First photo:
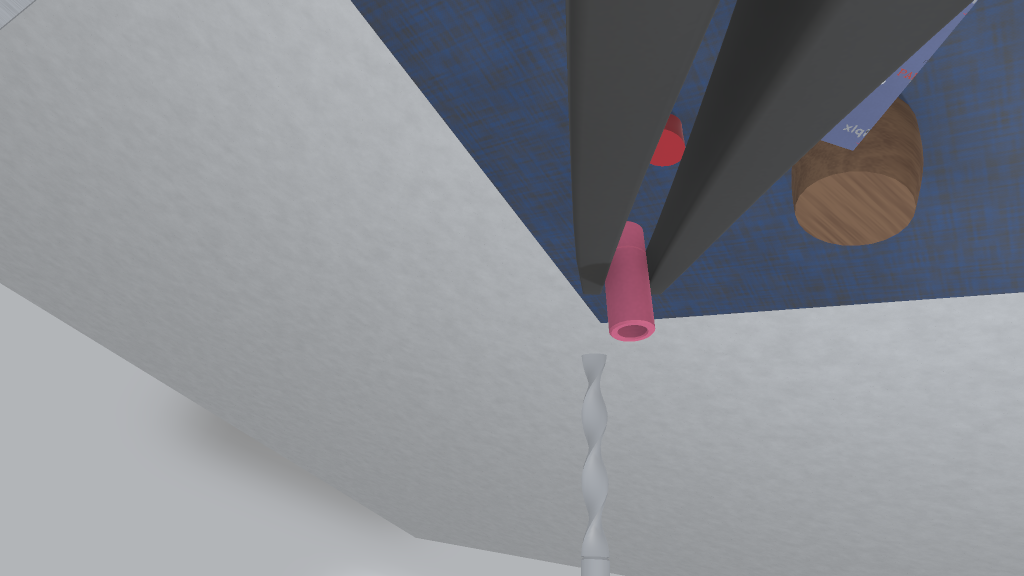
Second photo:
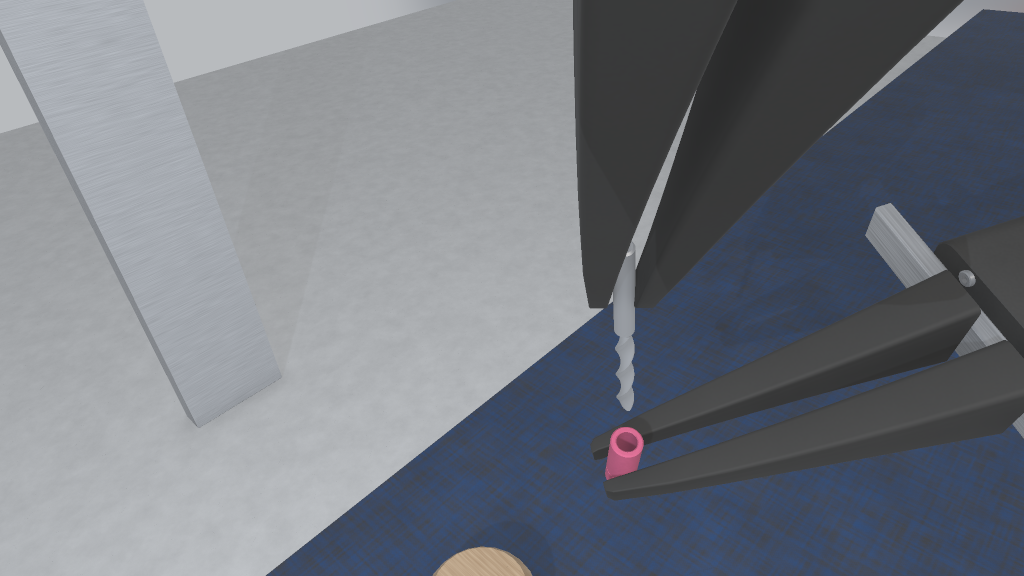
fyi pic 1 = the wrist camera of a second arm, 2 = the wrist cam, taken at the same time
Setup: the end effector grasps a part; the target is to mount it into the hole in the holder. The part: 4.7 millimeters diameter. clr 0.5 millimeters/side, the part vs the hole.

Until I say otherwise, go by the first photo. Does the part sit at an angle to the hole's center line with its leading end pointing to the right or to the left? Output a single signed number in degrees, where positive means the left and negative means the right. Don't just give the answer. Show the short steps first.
Leading end at [594, 355]
30 mm back along its center line: [595, 522]
If it were straight, that would be at [605, 520]
The difference has a component of 11.1 px to the left
At about 6.02 px/mm, that's 11.1 / 6.02 = 1.8 mm
Its back end leans asin(1.8 / 30) = 3° that way, so its leading end points to the right
Final answer: -3
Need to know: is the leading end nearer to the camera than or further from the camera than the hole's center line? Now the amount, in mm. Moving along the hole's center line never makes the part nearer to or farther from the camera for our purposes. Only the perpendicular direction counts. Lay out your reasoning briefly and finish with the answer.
The first photo: leading end at [594, 355], hole at [632, 332]
The second photo: leading end at [625, 404], hole at [627, 441]
Let g be the gap along the axis, d the offset away from the first photo's camera, and s the offset to the right in the first photo
s ≈ -7.6 mm
In the first photo it looks 3.7 mm out along the axis: 0.9 g + 0.45 d + 0.01 s = 3.7
In the second photo it looks 9.5 mm out along the axis: 0.42 g - 0.59 d - 0.69 s = 9.5
Solving: g = 5.8 mm, d = -3.1 mm
Final answer: 3.1 mm nearer
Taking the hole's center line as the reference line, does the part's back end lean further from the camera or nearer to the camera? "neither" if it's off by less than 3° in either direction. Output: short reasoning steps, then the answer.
Leading end at [594, 355]
30 mm back along its center line: [595, 522]
If it were straight, that would be at [605, 520]
The difference has a component of 2.6 px further from the camera
At about 1.27 px/mm, that's 2.6 / 1.27 = 2.0 mm
Its back end leans asin(2.0 / 30) = 4° that way, so its leading end points nearer to the camera
Final answer: Further
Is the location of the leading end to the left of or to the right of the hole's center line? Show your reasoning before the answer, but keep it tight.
Leading end at [594, 355], hole at [632, 332]
Gap along the axis ≈ 5.8 mm
Pushed straight in, it lands at [592, 328]
Its miss has a component of 39.5 px to the left
Scale that way ≈ 5.2 px/mm
Offset = 39.5 / 5.2 = 7.6 mm
Final answer: Left
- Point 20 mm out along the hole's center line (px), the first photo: [642, 431]
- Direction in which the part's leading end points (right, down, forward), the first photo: [0.05, -0.90, 0.44]
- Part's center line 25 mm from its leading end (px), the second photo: [624, 354]
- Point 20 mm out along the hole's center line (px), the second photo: [634, 407]
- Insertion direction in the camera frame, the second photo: [0.05, 0.60, 0.80]
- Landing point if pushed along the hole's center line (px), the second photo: [623, 413]
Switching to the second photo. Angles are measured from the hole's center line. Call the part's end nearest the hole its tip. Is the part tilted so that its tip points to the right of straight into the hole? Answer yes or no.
yes
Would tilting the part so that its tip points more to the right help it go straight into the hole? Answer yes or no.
no
